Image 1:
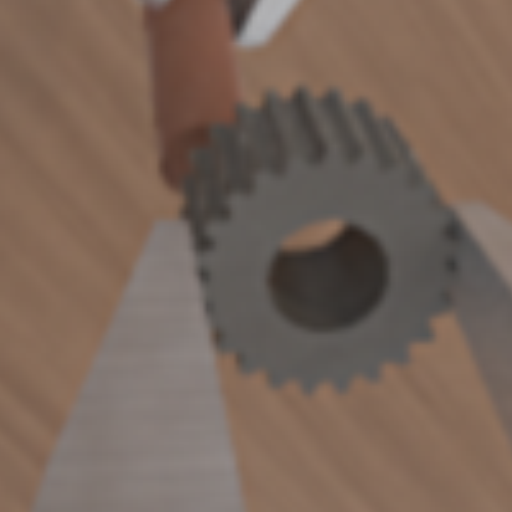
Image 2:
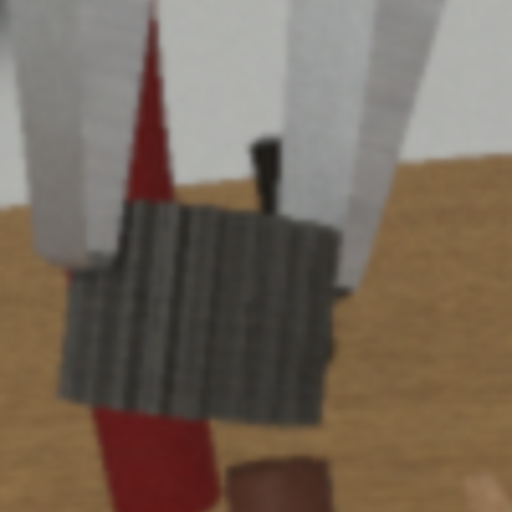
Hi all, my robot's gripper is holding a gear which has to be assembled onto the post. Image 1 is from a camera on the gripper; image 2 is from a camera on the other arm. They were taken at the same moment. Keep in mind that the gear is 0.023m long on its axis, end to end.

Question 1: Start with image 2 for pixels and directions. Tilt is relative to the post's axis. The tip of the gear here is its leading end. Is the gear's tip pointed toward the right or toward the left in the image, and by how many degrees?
Toward the left, 11°

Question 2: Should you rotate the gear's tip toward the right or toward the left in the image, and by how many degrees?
Toward the right, 11°

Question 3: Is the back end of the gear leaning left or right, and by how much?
Right, 11°

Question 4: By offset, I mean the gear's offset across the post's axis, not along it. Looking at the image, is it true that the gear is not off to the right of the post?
Yes

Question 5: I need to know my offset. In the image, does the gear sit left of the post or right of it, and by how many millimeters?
Left of it, 9.9 mm

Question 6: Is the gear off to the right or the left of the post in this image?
The left

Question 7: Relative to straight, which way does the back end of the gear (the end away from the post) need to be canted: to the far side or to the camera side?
Far side

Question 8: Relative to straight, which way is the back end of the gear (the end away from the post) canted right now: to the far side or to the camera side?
Camera side

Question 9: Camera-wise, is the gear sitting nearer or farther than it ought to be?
nearer

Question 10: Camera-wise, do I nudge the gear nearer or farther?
farther

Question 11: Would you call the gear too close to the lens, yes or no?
Yes
